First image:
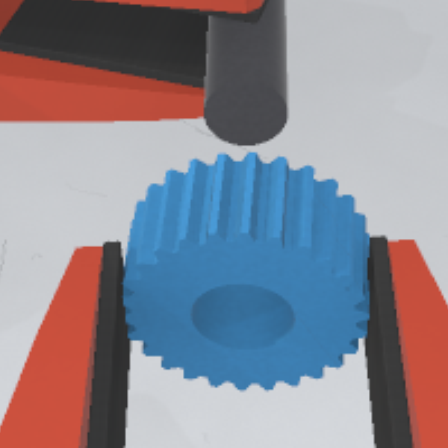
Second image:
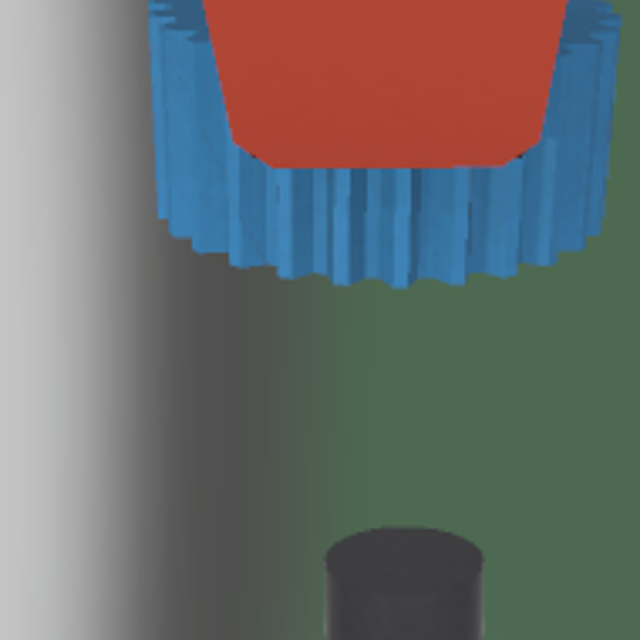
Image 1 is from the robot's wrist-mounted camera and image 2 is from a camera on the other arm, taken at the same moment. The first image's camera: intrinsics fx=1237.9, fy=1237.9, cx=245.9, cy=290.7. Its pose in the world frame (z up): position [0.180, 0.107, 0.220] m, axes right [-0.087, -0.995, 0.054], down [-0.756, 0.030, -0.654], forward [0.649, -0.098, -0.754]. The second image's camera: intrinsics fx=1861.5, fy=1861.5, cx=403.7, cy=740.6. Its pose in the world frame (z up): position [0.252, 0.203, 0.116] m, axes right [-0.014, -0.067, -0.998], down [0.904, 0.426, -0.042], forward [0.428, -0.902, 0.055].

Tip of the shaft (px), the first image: [245, 114]
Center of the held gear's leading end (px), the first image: [250, 238]
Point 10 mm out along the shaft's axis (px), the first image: [244, 171]
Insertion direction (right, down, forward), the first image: [0.01, -0.75, 0.66]
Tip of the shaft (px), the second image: [404, 559]
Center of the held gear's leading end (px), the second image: [380, 206]
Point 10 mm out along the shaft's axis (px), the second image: [404, 408]
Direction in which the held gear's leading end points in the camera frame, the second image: [-0.03, 0.83, 0.56]
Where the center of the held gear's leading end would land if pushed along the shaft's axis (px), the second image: [383, 555]
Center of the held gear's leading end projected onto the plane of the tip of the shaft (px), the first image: [251, 105]

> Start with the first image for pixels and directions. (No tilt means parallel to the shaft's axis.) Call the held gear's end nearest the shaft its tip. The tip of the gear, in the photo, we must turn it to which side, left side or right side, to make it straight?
left

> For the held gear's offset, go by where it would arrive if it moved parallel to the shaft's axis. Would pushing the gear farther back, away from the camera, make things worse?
No

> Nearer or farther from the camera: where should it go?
farther

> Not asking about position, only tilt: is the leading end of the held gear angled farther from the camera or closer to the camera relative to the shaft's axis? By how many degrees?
Closer, 1.6°
